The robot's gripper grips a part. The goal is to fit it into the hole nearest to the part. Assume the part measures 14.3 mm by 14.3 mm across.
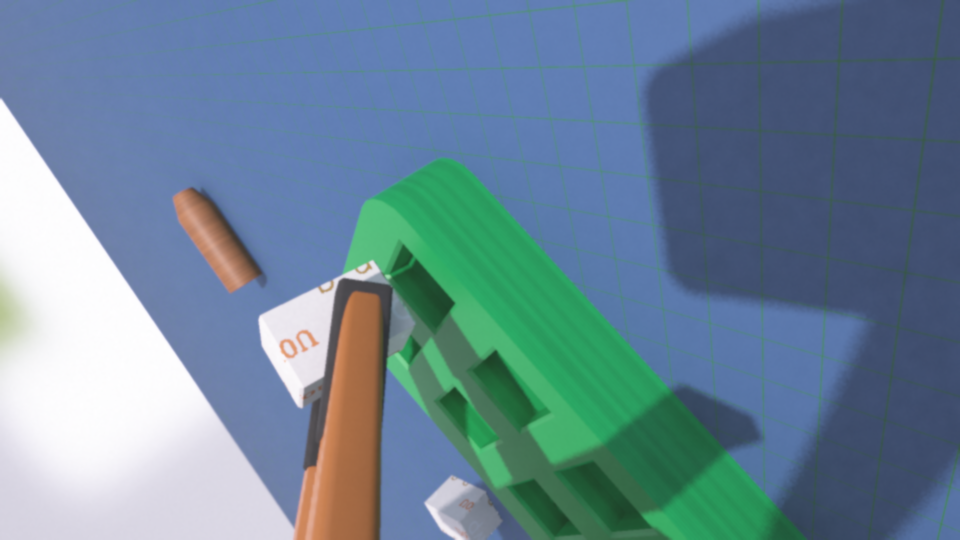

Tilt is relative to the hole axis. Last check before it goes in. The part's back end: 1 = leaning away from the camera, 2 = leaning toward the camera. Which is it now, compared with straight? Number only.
1
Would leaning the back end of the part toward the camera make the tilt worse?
No
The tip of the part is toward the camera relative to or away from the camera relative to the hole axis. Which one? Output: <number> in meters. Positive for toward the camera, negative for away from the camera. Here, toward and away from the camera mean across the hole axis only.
0.0007
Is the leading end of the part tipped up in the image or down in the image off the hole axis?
Down
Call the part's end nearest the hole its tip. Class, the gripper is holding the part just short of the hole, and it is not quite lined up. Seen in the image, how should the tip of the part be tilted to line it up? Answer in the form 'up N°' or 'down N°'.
up 8°
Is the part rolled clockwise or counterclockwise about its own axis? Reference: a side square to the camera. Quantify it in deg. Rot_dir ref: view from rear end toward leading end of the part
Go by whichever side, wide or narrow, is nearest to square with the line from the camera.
15° counterclockwise
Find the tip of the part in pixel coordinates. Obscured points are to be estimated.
(390, 305)
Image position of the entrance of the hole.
(417, 289)
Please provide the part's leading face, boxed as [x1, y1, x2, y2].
[368, 262, 415, 345]
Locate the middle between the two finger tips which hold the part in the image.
(353, 314)
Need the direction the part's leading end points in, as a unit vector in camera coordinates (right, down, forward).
[0.78, -0.43, 0.46]
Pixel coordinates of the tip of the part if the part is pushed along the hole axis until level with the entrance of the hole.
(417, 286)
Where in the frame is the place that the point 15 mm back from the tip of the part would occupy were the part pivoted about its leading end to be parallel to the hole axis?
(326, 352)
